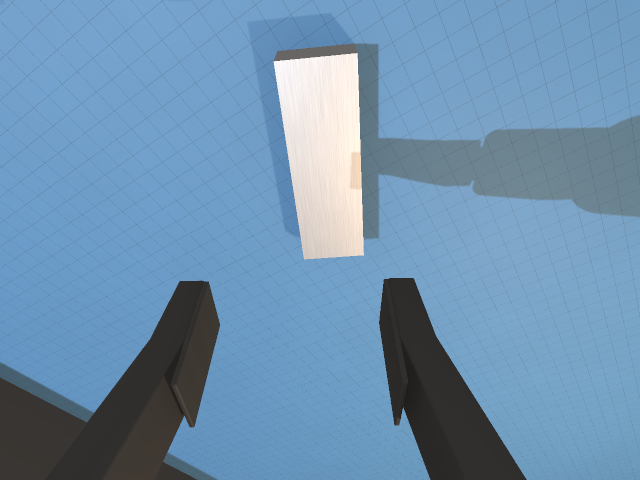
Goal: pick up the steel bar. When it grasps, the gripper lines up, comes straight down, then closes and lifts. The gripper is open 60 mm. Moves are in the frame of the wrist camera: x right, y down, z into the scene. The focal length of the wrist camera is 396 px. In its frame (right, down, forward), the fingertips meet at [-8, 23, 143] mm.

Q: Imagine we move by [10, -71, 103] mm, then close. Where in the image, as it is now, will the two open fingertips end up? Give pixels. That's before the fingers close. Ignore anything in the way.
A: [274, 162] and [370, 161]

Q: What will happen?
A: It's held firmly, and lifts cleanly.
